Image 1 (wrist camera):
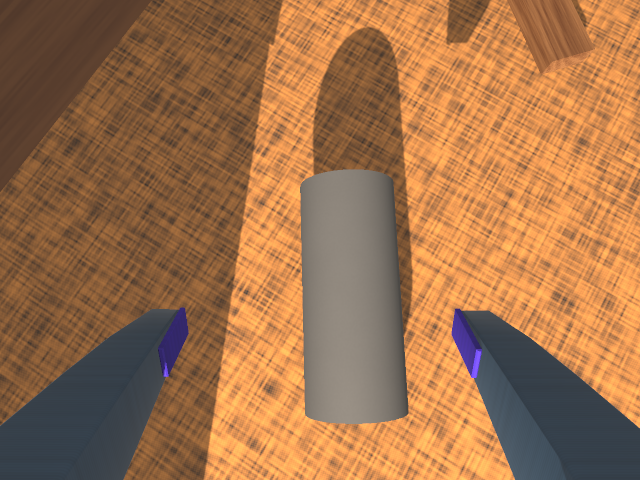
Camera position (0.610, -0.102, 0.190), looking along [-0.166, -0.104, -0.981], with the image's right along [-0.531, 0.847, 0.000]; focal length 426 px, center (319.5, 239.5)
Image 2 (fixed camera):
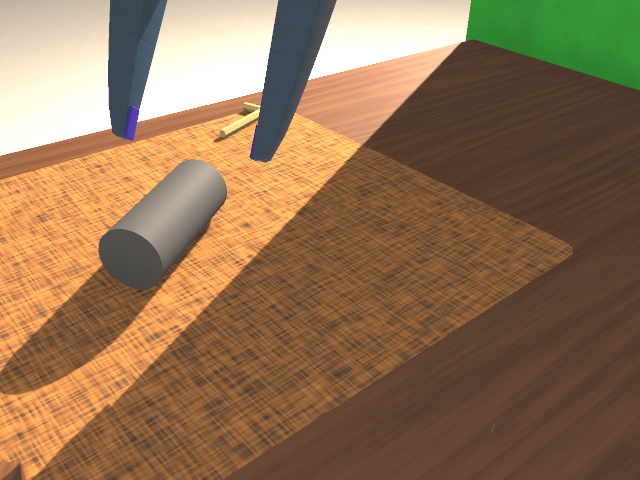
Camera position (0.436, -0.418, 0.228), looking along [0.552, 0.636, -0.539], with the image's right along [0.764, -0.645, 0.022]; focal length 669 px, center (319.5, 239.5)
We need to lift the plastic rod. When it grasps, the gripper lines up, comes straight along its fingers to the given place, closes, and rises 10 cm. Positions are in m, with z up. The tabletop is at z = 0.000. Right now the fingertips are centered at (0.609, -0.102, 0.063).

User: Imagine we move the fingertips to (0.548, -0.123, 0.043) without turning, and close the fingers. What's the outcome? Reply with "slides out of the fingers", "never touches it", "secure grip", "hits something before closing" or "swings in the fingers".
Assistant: never touches it

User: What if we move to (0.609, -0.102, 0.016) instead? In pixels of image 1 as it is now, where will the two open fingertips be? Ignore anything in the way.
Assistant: (222, 321) and (417, 322)

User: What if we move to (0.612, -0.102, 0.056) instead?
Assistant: (187, 330) and (440, 330)

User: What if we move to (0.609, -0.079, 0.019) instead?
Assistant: (270, 353) and (470, 354)

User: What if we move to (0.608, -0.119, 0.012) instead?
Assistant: (193, 298) and (381, 299)

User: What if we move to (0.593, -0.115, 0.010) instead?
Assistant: (223, 273) and (406, 274)

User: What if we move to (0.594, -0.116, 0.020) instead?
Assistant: (213, 271) and (407, 272)

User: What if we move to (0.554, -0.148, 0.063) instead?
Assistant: (169, 98) and (408, 99)

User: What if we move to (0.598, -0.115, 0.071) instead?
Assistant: (166, 262) and (440, 263)
